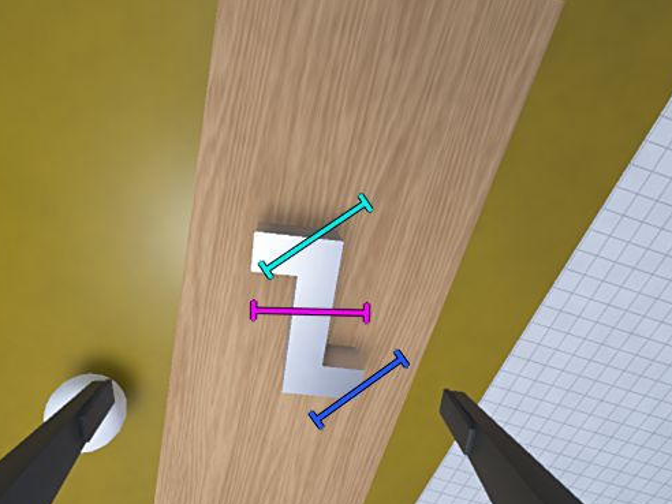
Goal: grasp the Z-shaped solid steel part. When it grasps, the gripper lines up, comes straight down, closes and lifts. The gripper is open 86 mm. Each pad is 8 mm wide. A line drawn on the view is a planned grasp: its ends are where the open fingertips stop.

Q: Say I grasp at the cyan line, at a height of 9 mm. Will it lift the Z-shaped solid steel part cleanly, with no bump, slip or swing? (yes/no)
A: no
